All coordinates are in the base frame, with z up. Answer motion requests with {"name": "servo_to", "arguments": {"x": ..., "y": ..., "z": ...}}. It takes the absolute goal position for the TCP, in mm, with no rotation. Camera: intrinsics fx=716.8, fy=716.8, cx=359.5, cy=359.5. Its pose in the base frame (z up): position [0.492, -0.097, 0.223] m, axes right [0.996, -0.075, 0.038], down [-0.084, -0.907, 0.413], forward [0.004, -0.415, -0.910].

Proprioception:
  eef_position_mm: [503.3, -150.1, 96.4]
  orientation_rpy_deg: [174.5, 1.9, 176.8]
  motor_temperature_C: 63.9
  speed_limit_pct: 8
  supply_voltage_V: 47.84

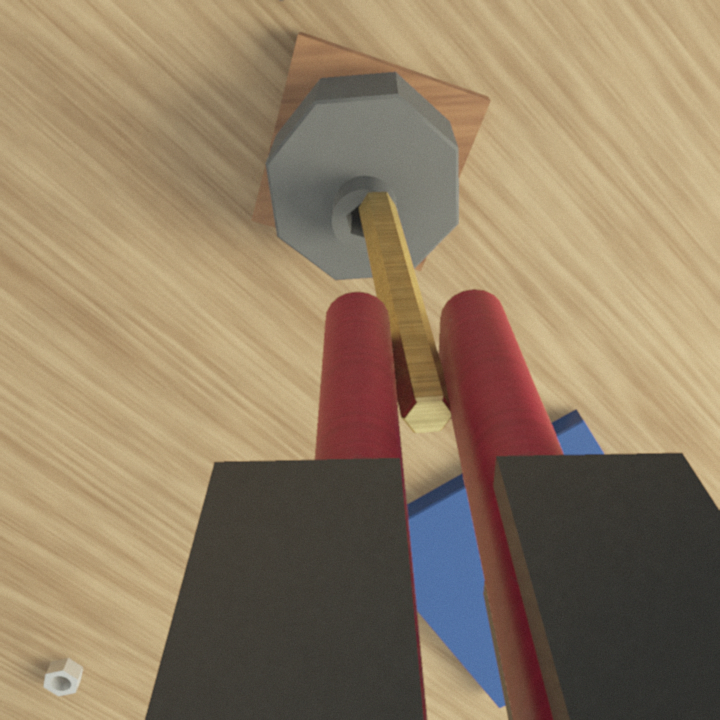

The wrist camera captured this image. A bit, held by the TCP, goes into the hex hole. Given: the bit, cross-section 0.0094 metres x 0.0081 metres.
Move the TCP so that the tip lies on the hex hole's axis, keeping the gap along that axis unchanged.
{"name": "servo_to", "arguments": {"x": 500.0, "y": -154.3, "z": 95.5}}
